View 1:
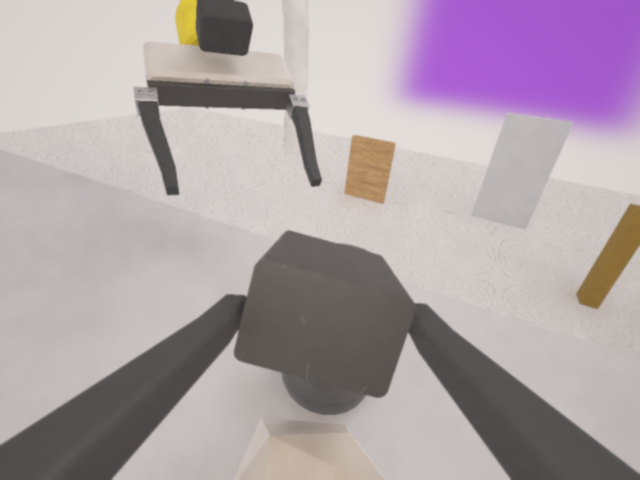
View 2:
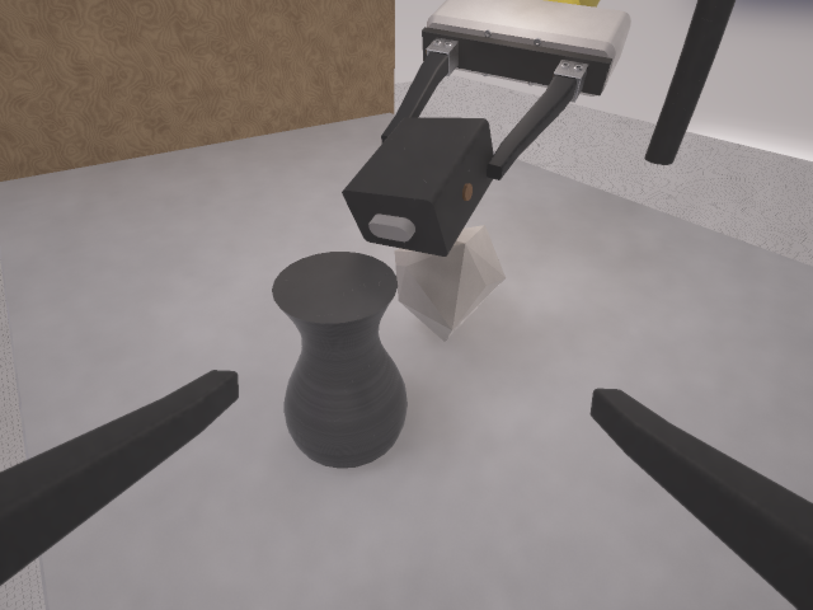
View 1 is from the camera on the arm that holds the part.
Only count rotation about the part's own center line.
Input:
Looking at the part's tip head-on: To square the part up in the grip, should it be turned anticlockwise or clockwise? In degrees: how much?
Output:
13 degrees clockwise
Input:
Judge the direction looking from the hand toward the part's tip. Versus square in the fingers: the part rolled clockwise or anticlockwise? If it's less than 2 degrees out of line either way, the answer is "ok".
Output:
clockwise
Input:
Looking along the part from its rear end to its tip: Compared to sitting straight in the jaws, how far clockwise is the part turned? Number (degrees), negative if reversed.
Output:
+13
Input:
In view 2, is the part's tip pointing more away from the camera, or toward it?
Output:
toward
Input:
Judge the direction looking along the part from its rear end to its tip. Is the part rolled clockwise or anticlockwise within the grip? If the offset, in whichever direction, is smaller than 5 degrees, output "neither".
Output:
clockwise
